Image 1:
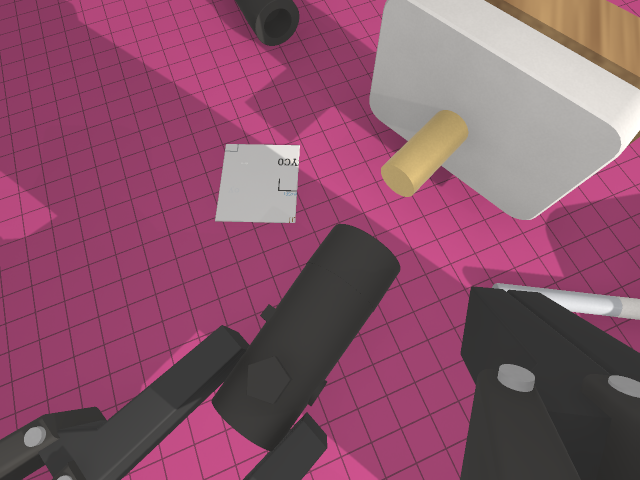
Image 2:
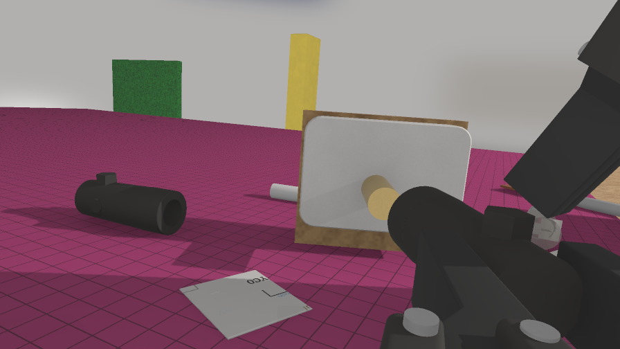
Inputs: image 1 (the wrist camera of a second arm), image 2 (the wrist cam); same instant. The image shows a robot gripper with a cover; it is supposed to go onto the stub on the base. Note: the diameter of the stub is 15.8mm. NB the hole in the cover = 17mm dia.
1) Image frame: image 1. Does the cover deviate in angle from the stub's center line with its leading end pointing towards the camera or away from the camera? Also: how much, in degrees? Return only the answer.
Away, 2°
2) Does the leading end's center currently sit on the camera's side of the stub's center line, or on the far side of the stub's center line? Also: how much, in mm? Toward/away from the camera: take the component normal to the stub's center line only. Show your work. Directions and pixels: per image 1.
Image 1: leading end at (366, 249), stub at (397, 181)
Image 2: leading end at (421, 219), stub at (384, 204)
Let g be the gap along the axis, d the offset away from image 1's camera, and s the offset to the right in image 1
s ≈ 9.2 mm
In image 1 it looks 23.5 mm out along the axis: 0.88 g + 0.48 d - 0.02 s = 23.5
In image 2 it looks 8.8 mm across the axis (right is positive): -0.73 d + 0.68 s = 8.8
Solving: g = 28.8 mm, d = -3.5 mm
Answer: Camera's side, 3.5 mm
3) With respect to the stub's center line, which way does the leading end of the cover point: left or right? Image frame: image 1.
Left
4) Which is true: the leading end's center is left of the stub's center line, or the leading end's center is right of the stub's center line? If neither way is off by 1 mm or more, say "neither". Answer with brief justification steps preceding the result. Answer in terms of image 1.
Leading end at (366, 249), stub at (397, 181)
Gap along the axis ≈ 28.9 mm
Pushed straight on, it lands at (418, 194)
Its miss has a component of 24.8 px right
Scale that way ≈ 2.7 px/mm
Offset = 24.8 / 2.7 = 9.2 mm
Answer: Right
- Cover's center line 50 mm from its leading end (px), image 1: (278, 374)
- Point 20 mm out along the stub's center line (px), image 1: (361, 216)
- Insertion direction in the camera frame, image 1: [0.69, -0.68, 0.24]
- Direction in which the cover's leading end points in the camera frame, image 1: [0.58, -0.77, 0.28]
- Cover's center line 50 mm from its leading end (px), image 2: (493, 273)
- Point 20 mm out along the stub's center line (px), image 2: (392, 215)
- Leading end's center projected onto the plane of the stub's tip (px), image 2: (406, 202)
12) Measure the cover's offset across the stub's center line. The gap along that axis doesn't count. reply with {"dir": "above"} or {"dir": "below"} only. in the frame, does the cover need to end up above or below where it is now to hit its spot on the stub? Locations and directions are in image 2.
{"dir": "below"}
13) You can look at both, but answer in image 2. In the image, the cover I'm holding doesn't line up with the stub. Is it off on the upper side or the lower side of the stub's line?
upper
